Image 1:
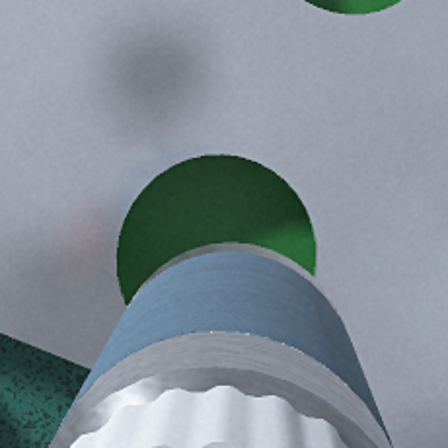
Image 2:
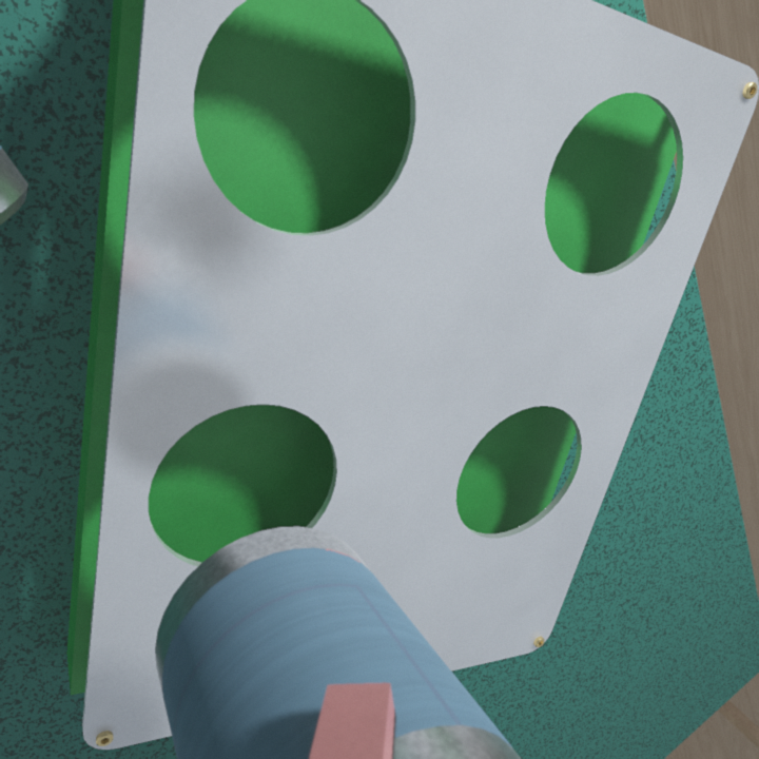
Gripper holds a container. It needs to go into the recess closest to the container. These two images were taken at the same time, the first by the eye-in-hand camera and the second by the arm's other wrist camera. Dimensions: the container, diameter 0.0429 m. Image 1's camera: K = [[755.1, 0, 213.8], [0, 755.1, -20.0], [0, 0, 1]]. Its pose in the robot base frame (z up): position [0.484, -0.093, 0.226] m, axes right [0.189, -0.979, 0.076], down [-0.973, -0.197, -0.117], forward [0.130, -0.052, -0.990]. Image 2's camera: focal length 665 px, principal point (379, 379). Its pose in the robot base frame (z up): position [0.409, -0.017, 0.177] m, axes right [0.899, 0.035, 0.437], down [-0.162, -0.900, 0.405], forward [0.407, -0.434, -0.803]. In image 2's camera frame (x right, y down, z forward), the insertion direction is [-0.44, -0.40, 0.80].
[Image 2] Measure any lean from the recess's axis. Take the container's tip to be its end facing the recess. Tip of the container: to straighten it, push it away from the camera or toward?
Toward

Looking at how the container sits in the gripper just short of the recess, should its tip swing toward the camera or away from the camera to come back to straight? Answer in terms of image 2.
Its tip should swing 7° toward the camera.

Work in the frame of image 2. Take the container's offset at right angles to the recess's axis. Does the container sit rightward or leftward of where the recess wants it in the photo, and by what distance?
Leftward, 8.2 mm

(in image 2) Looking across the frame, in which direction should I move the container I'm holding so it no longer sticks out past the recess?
To the right.

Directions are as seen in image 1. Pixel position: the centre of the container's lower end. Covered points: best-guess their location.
(232, 362)

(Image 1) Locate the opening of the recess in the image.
(218, 257)

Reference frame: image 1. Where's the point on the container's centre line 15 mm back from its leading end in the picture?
(230, 396)

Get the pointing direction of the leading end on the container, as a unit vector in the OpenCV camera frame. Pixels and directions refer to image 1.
[0.05, 0.14, 0.99]

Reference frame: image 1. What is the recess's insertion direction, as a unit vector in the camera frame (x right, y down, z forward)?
[-0.08, 0.12, 0.99]

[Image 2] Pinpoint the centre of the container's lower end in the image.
(267, 621)

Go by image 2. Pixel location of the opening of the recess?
(248, 490)

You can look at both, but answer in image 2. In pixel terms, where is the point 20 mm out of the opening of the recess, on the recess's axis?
(272, 538)

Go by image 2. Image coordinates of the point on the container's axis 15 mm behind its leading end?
(292, 671)

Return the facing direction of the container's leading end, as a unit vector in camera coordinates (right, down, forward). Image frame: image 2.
[-0.44, -0.29, 0.85]

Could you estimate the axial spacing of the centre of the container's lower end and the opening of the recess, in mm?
42.7

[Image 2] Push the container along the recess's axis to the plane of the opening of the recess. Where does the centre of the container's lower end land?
(215, 500)

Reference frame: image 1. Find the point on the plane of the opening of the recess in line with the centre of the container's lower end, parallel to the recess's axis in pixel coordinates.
(214, 293)

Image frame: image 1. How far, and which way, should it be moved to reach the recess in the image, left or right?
3.2 mm right

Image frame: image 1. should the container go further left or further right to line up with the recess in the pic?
further right

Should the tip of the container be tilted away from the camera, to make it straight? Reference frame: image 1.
No
